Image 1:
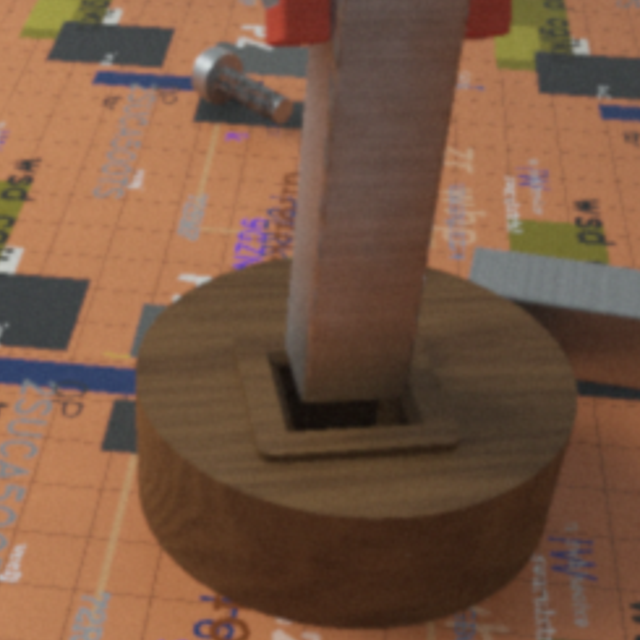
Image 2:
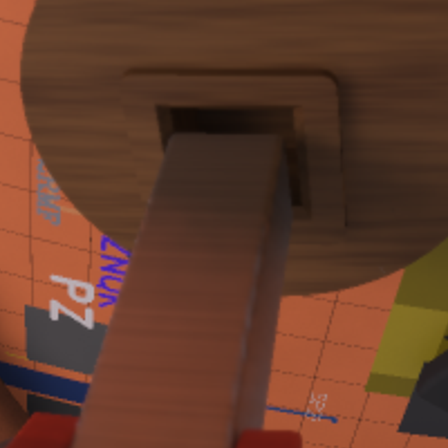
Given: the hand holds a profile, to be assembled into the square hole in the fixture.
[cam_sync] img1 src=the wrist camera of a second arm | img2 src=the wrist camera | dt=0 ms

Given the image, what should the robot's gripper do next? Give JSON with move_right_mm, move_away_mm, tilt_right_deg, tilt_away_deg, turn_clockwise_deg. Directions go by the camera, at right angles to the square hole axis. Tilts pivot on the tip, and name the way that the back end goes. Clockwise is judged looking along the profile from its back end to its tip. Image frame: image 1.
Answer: {"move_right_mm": 0.0, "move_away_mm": 0.0, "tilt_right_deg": 0, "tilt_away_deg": 0, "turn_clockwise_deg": 0}
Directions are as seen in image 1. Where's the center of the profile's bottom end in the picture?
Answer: (344, 368)
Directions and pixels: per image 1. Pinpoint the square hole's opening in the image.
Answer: (342, 386)
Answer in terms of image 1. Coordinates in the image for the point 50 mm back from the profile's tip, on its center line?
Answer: (375, 112)
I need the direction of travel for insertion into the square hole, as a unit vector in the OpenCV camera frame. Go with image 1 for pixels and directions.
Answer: [-0.01, 0.69, 0.73]
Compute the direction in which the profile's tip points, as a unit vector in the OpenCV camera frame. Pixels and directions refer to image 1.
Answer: [-0.01, 0.69, 0.73]
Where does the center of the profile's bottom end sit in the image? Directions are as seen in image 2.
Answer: (232, 180)
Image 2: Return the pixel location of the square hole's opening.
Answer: (235, 165)
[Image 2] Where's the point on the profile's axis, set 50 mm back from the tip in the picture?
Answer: (181, 403)
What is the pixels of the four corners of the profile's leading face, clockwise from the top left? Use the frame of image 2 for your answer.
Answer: (168, 133), (284, 134), (293, 223), (184, 221)
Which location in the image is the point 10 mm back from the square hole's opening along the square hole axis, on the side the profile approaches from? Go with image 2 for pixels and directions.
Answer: (227, 200)
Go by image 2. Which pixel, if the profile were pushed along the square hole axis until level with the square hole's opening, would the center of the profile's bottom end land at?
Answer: (235, 165)
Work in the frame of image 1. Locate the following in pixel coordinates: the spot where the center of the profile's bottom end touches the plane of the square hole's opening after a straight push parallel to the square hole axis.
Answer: (342, 386)
